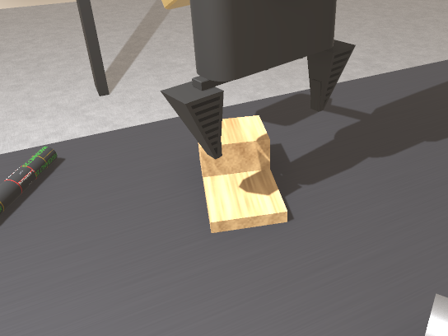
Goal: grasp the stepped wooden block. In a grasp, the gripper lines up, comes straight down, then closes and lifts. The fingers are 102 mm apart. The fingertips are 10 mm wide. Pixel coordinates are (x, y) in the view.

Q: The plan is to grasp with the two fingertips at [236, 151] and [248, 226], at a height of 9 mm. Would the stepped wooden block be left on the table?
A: Yes.
